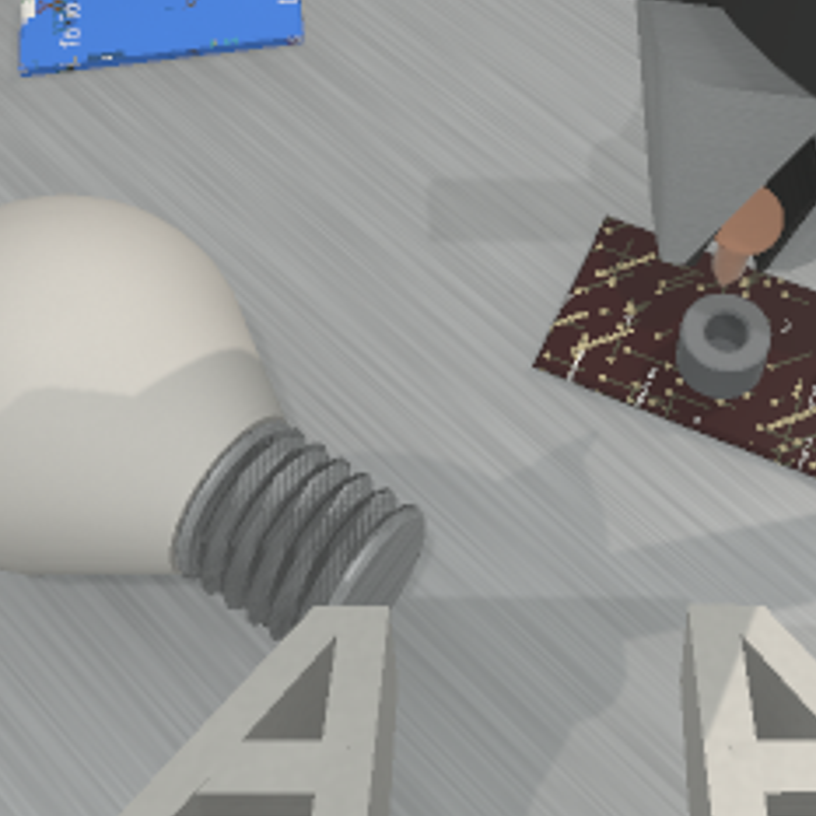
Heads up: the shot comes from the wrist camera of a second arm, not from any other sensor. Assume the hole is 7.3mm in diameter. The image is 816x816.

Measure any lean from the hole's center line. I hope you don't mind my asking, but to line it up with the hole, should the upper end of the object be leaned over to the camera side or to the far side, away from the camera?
Far side
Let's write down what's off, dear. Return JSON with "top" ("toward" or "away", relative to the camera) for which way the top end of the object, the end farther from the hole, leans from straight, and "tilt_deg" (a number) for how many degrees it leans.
{"top": "toward", "tilt_deg": 9.9}
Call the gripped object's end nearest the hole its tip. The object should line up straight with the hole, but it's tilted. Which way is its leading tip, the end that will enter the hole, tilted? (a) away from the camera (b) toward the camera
a
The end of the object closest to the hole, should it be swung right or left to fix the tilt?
It should be swung right.
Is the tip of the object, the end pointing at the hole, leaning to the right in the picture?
No
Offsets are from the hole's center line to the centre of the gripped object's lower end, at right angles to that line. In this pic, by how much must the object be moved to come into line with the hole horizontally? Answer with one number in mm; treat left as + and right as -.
-2.2 mm
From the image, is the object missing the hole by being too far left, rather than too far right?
Yes
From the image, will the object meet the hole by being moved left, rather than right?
No
